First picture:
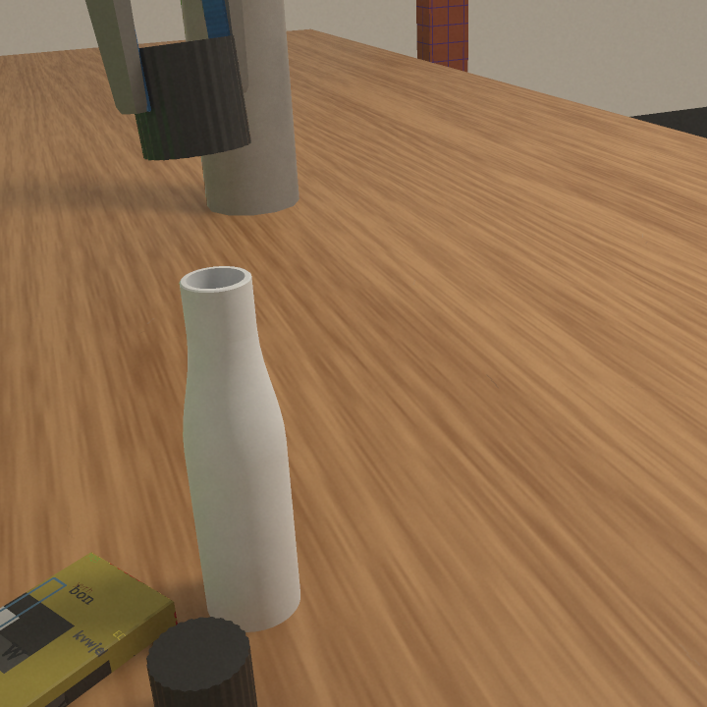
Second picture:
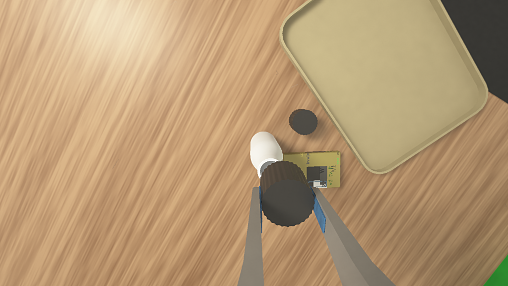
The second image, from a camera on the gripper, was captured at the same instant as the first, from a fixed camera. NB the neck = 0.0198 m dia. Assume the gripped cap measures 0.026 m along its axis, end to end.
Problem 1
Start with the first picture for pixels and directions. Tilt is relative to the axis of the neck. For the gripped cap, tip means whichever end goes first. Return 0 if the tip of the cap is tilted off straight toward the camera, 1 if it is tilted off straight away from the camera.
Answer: 0

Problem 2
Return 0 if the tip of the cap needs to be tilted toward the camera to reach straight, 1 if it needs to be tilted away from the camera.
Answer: 1

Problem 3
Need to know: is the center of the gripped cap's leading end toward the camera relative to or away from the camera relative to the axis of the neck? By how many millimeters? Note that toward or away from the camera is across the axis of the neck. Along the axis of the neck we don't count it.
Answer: Toward, 5.9 mm

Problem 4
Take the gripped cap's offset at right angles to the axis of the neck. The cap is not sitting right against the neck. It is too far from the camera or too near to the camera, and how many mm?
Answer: Too near to the camera, by 5.9 mm.

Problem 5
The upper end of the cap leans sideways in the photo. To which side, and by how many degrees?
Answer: Left, 4°
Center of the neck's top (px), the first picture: [215, 278]
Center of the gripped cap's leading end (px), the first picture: [198, 150]
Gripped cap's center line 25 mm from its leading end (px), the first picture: [178, 46]
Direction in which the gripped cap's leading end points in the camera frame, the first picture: [0.13, 0.93, 0.34]
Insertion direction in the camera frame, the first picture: [0.05, 0.91, 0.42]
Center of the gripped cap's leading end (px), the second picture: [282, 181]
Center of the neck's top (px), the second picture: [270, 171]
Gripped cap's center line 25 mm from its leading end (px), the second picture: [287, 202]
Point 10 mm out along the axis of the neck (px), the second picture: [271, 175]
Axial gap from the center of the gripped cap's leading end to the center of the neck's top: 36.6 mm
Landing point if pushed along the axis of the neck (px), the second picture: [276, 165]
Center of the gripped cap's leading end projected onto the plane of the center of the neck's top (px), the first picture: [214, 285]

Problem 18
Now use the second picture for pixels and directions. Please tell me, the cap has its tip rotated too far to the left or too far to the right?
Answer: Too far to the right.

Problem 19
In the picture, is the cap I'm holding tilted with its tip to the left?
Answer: No
